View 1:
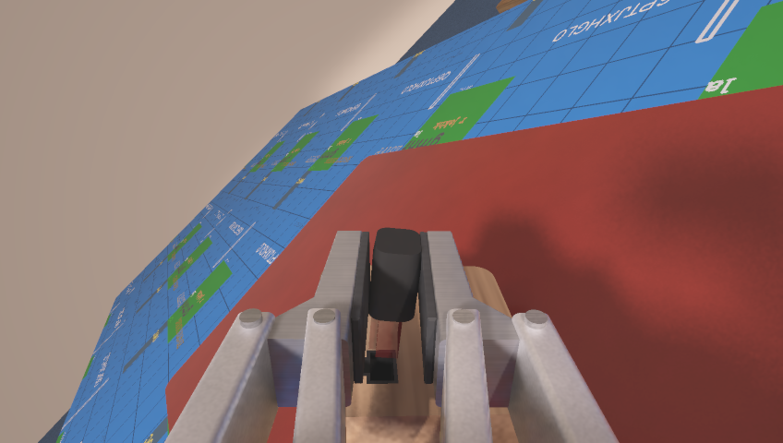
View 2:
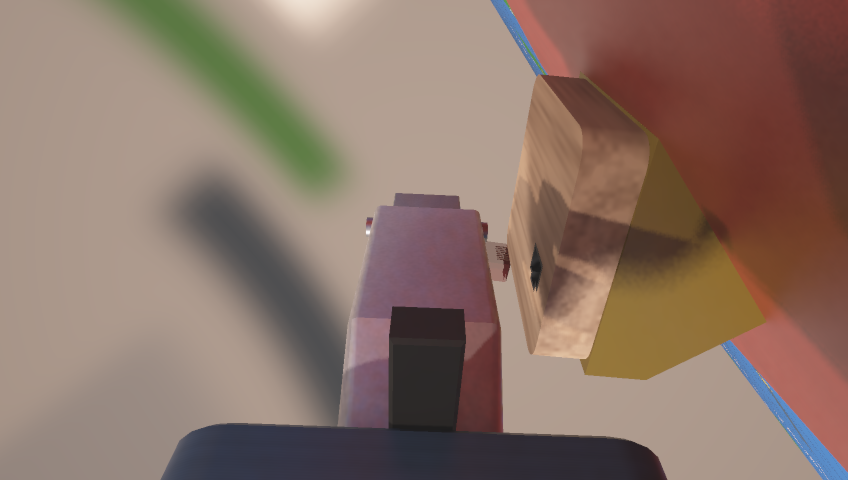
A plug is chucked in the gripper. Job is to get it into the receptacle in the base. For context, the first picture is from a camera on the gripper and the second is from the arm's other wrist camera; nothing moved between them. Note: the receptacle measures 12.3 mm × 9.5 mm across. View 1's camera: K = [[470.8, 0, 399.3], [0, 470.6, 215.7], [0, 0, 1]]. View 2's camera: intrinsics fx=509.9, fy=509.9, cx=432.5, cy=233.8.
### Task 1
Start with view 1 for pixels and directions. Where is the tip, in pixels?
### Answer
(386, 344)

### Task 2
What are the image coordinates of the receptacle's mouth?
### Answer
(381, 366)

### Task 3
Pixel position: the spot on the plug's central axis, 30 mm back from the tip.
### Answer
(396, 261)

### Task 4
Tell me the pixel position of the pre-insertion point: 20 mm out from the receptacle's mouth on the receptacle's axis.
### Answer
(384, 315)

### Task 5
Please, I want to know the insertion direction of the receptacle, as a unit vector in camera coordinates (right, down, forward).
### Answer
[-0.05, 0.90, 0.44]

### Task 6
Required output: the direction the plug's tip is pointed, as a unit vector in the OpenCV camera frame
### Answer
[-0.10, 0.89, 0.44]

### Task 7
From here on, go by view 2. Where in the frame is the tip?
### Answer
(506, 262)

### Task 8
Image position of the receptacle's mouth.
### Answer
(536, 266)

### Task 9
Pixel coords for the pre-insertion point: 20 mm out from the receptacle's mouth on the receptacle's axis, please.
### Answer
(473, 261)

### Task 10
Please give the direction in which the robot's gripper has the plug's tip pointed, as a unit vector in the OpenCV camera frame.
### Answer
[0.99, 0.13, 0.05]

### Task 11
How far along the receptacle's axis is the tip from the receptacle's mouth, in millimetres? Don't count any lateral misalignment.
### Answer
10 mm

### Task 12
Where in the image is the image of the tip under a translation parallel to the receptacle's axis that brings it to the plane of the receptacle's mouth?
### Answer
(537, 265)

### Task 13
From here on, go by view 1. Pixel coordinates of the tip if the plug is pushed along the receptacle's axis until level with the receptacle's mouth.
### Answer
(385, 368)

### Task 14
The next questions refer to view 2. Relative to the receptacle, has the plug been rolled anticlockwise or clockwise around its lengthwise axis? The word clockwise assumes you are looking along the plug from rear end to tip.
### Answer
clockwise

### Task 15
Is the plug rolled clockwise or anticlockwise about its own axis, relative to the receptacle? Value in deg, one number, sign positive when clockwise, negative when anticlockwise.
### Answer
+3

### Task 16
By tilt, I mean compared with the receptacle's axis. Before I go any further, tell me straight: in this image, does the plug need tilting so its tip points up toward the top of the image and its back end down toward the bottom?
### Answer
Yes

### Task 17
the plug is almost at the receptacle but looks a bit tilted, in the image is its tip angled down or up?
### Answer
its tip is angled down.

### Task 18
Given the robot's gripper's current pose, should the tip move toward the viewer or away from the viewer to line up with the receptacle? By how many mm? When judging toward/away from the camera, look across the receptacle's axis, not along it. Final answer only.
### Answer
away, 2 mm

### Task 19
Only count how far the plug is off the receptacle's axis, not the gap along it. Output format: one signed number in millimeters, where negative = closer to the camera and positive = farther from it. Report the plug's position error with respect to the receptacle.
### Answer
-2
